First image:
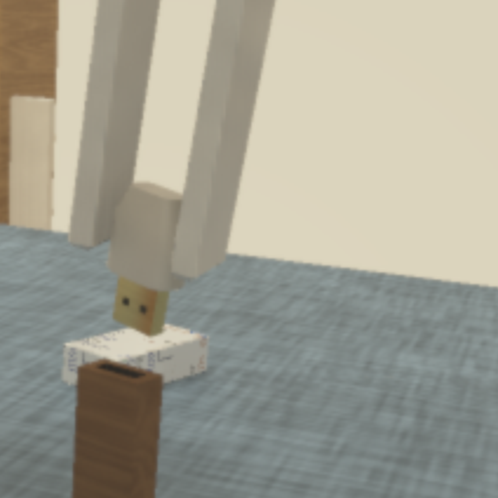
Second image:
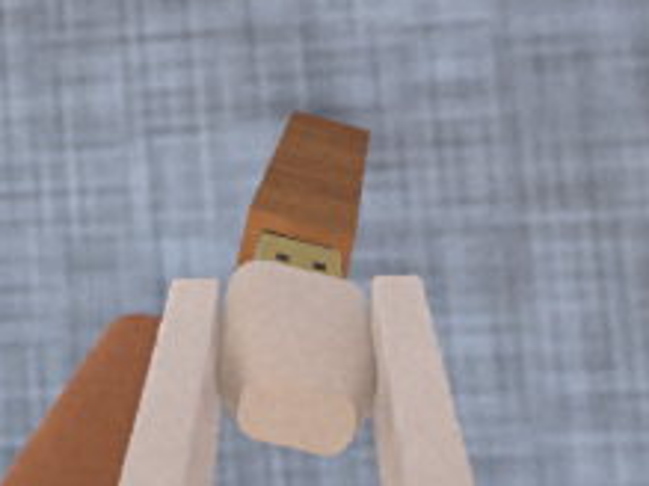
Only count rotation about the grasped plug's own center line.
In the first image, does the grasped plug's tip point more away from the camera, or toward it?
away

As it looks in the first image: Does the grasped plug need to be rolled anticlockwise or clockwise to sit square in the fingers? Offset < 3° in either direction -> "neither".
anticlockwise

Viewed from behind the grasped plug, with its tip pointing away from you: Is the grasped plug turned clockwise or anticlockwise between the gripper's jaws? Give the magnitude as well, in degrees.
clockwise, 15°

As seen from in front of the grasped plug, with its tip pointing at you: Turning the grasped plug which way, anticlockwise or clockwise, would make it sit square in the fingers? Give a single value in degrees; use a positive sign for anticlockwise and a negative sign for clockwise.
-15

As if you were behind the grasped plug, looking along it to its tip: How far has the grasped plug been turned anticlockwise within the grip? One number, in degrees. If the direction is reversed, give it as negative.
-15
